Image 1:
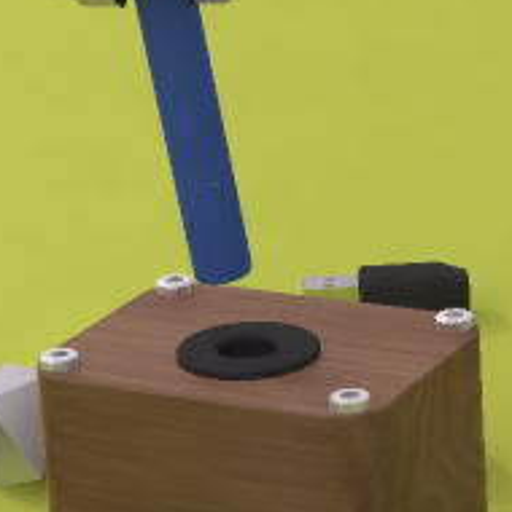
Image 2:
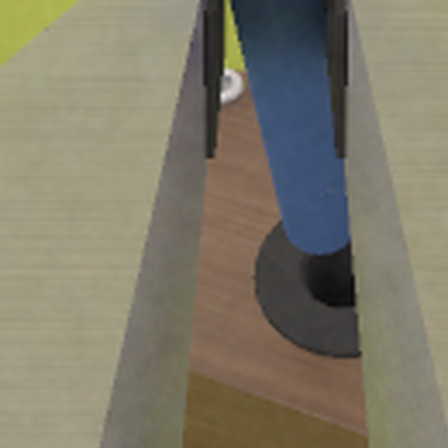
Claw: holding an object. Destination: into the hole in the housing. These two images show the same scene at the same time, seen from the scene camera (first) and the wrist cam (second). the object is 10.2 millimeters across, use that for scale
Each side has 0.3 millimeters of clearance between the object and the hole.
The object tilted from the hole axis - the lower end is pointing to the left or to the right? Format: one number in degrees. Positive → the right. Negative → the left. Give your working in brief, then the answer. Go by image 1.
Lower end at [223, 270]
30 mm back along its center line: [190, 114]
If it were straight, that would be at [211, 102]
The difference has a component of 21.9 px to the left
At about 5.98 px/mm, that's 21.9 / 5.98 = 3.7 mm
Its back end leans asin(3.7 / 30) = 7° that way, so its lower end points to the right
So: 7
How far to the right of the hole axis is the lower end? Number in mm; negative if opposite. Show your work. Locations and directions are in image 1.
Lower end at [223, 270], hole at [247, 345]
Gap along the axis ≈ 14.0 mm
Pushed straight in, it lands at [228, 346]
Its miss has a component of 19.3 px to the left
Scale that way ≈ 5.83 px/mm
Offset = 19.3 / 5.83 = 3.3 mm
So: -3.3
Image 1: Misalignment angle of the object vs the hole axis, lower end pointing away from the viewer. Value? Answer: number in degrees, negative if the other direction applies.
9
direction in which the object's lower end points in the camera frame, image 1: [0.19, 0.88, 0.43]
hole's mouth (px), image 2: [342, 272]
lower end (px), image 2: [320, 218]
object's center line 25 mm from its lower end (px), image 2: [304, 136]
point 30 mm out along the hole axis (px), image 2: [348, 147]
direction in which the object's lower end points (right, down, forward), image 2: [0.10, 0.55, 0.83]
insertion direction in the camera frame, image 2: [0.00, 0.69, 0.73]
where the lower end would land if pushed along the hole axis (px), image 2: [318, 273]
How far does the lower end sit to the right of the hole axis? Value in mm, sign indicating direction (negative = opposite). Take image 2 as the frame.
-3.3
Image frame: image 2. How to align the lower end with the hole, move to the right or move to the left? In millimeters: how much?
right, 3.3 mm
